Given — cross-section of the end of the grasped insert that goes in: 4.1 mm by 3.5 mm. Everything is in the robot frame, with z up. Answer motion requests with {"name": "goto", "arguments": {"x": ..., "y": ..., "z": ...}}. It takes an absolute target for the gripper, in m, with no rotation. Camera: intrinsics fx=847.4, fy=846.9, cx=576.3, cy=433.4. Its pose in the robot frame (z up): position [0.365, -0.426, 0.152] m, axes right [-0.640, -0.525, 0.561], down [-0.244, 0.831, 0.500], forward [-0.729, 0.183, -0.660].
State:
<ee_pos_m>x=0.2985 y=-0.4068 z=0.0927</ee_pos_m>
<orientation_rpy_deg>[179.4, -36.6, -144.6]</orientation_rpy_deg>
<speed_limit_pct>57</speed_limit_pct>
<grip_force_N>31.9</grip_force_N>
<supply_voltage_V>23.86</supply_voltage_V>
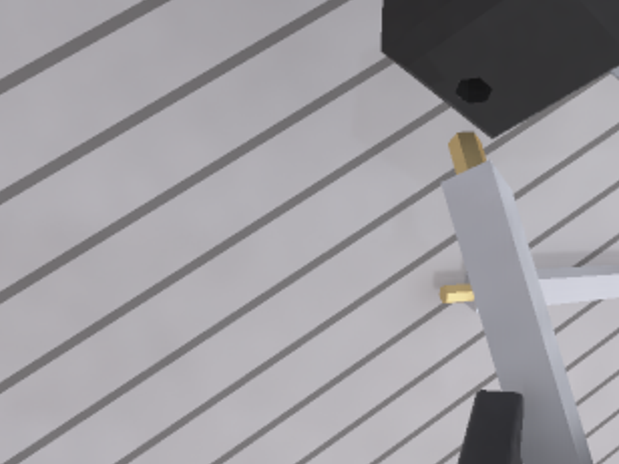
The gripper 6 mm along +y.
{"name": "goto", "arguments": {"x": 0.2985, "y": -0.4008, "z": 0.0927}}
